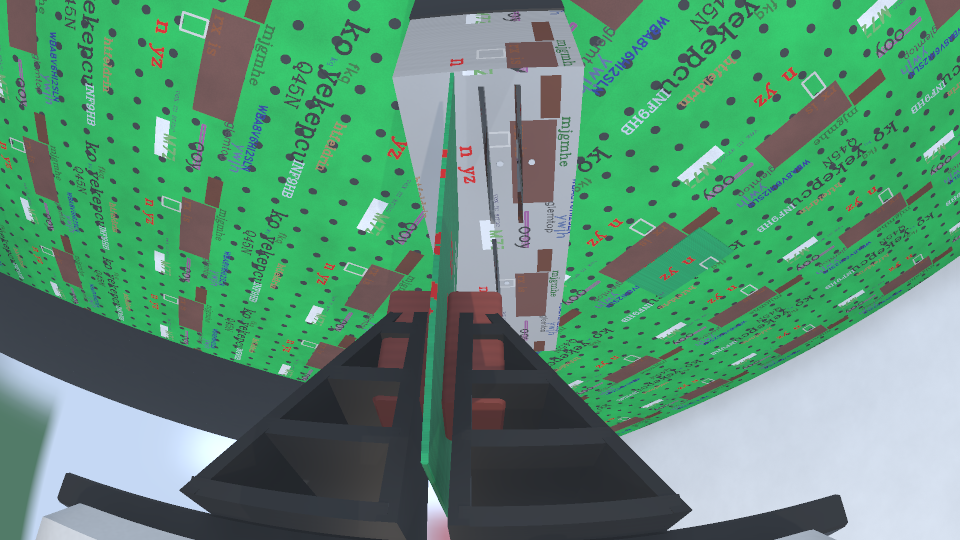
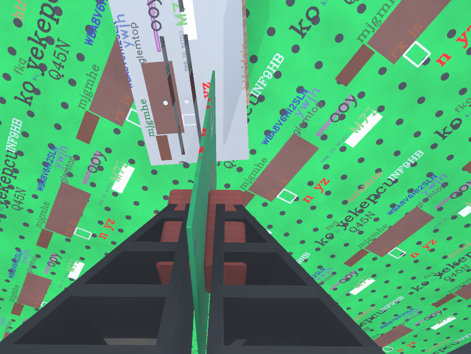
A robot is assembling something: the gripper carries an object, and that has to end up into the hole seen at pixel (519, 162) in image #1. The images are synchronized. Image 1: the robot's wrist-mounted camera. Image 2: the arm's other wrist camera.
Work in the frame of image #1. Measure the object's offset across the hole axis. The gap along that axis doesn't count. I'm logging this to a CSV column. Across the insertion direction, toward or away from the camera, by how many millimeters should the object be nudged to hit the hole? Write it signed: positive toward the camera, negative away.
-10
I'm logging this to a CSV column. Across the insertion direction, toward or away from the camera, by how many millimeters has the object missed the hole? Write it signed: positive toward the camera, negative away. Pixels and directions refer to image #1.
10
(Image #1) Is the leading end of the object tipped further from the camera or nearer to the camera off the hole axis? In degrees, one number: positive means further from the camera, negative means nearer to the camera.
0
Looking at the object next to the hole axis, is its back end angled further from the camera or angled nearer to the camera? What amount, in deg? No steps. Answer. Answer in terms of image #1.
0 deg
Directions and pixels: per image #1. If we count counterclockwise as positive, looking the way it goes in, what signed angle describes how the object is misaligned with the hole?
-5°
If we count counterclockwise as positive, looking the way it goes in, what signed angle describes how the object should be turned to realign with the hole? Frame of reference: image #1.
5°
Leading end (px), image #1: (455, 159)
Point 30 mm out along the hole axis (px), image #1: (525, 237)
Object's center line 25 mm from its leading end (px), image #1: (451, 227)
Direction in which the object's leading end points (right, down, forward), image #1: [0.00, -0.80, 0.60]
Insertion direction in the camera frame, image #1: [0.00, -0.80, 0.60]
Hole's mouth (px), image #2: (173, 102)
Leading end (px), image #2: (214, 132)
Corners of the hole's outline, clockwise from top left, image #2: (159, 38), (163, 37), (184, 153), (181, 153)
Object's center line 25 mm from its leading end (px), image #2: (211, 163)
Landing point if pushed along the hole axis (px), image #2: (215, 122)
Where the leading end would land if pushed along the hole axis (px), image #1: (456, 135)
